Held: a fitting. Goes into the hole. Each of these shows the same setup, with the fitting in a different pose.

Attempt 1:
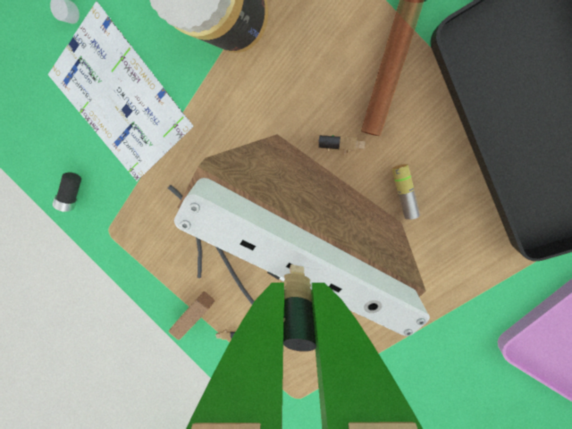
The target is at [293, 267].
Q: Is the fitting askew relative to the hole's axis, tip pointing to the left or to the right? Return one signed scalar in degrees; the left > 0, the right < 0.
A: 0
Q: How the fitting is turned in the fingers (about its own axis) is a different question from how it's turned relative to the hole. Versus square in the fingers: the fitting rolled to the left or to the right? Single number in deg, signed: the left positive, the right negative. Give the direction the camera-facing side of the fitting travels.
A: -14
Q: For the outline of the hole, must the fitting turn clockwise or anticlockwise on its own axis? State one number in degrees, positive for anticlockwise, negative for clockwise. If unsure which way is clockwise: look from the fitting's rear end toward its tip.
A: -18

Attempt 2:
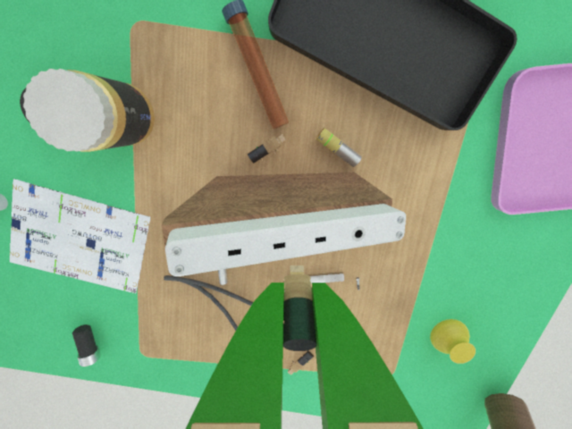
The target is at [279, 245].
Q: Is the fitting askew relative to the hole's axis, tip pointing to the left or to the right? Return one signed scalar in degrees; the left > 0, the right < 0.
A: -16
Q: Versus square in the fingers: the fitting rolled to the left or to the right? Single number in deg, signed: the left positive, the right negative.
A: 1
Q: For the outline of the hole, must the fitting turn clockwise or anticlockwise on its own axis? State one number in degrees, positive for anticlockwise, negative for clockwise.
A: -1

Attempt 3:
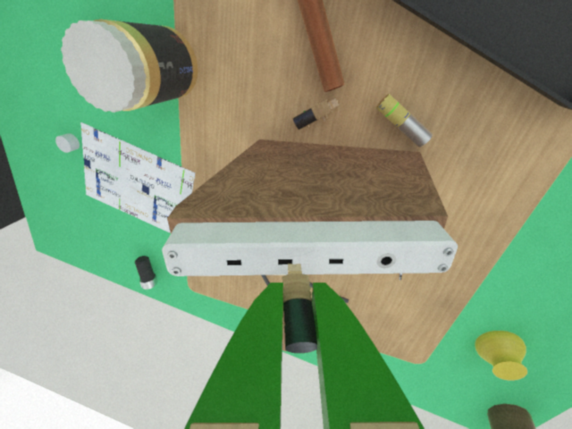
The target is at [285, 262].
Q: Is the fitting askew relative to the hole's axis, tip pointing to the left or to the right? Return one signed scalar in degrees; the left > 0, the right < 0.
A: 2
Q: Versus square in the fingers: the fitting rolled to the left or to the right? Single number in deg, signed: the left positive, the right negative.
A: 0
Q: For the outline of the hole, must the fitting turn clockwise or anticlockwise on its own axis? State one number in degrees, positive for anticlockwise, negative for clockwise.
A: 0

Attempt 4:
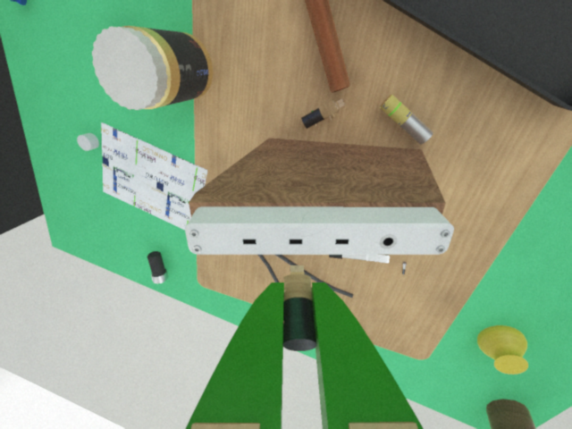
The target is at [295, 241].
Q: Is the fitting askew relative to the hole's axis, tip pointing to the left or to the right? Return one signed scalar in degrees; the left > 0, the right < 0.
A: 0
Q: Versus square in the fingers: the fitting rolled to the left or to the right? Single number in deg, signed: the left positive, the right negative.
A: 0
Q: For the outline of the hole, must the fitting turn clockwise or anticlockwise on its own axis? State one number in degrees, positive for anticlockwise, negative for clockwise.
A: 0

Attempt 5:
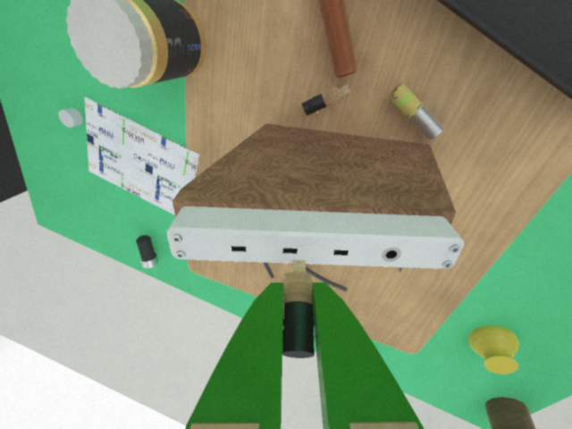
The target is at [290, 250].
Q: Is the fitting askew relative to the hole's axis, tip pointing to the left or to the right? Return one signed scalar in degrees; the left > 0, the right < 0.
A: -1
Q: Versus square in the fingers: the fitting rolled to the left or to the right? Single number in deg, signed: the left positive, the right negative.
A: -3
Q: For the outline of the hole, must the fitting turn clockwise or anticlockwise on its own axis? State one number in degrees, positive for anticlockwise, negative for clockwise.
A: 0

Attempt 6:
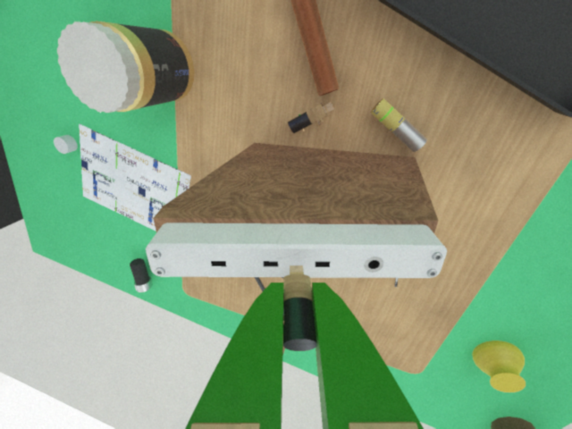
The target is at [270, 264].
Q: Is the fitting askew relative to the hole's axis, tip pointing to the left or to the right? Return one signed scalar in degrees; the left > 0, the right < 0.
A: 0
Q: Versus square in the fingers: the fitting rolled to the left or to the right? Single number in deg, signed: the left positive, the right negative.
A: 0
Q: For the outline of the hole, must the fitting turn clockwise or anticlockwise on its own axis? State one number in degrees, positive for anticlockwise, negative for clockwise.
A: -1

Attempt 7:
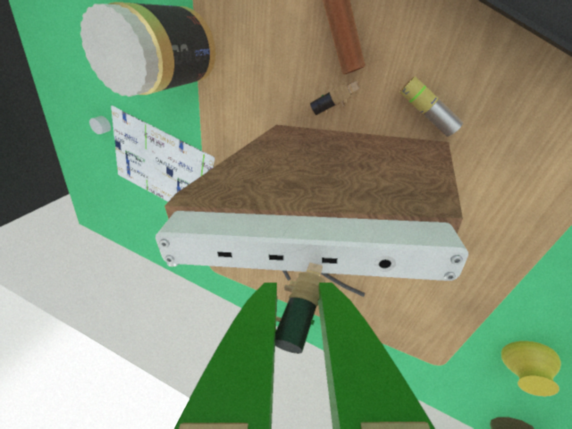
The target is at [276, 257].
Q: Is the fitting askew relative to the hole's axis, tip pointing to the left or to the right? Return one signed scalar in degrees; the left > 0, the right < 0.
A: -13
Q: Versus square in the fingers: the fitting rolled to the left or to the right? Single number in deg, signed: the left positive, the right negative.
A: 1
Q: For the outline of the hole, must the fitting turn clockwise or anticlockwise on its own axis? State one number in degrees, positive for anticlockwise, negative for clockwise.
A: 1
